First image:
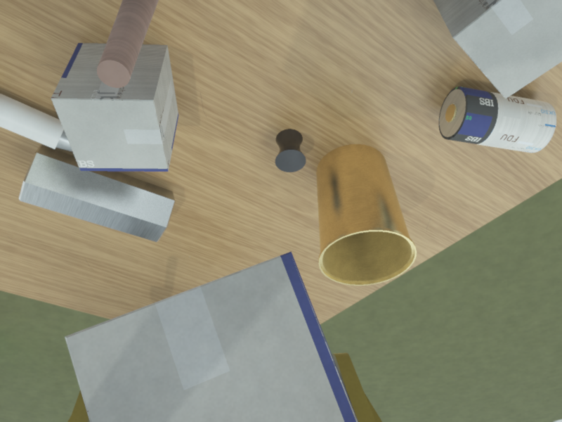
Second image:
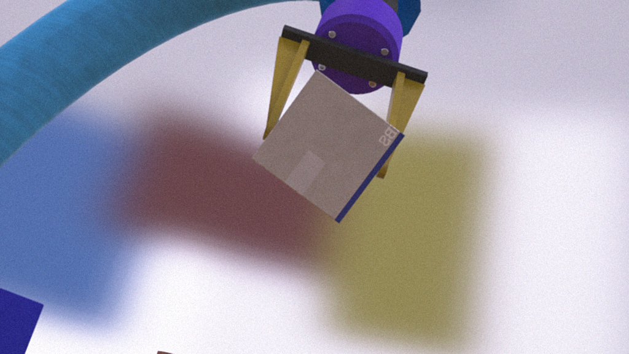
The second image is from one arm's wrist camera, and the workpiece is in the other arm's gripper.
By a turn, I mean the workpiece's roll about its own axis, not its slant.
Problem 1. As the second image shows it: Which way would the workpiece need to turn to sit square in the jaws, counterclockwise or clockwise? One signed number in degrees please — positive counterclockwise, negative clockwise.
18
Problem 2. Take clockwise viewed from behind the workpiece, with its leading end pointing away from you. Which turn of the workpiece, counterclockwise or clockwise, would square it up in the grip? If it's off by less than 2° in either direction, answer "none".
clockwise
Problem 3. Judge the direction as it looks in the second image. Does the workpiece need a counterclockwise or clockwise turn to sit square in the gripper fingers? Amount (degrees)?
counterclockwise, 18°
